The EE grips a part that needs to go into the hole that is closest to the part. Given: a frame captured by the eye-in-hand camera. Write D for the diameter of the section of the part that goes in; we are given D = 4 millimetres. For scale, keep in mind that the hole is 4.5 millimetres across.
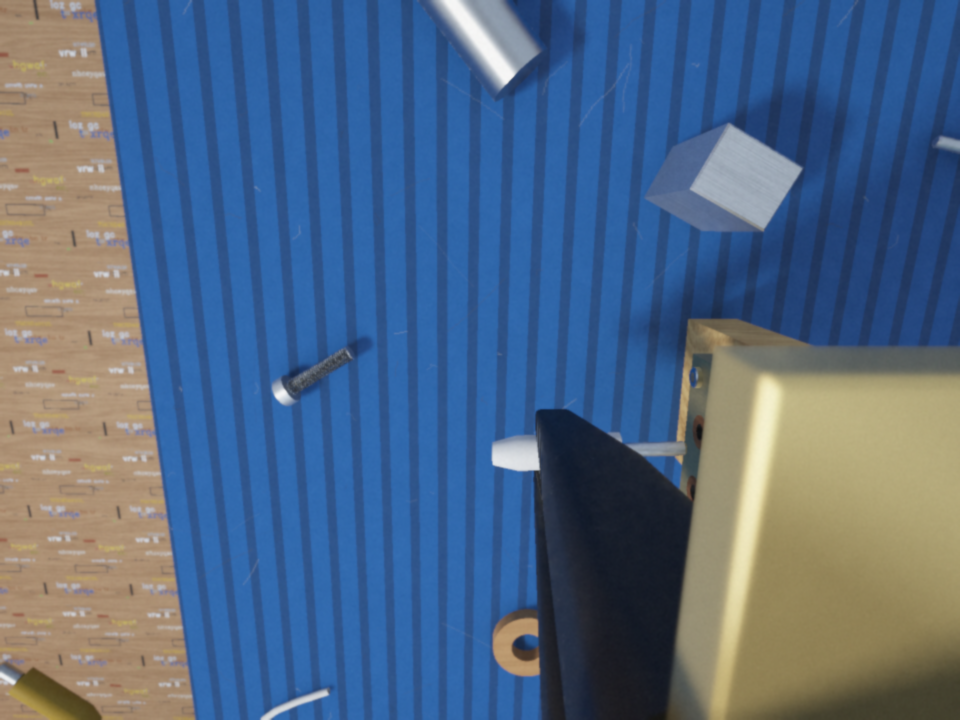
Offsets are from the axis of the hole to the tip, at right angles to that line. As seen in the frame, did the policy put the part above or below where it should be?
Below

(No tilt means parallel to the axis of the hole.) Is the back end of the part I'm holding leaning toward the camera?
No.

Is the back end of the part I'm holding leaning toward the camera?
No.

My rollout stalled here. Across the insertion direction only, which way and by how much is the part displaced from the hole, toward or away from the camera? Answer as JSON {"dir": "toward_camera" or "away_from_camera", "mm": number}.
{"dir": "away_from_camera", "mm": 4.5}

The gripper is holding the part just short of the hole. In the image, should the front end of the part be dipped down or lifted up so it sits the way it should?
down

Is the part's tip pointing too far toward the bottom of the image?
No

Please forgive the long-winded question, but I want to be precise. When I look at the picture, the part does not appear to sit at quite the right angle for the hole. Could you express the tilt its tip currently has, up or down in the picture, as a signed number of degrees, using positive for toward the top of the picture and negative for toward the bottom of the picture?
+1.7°
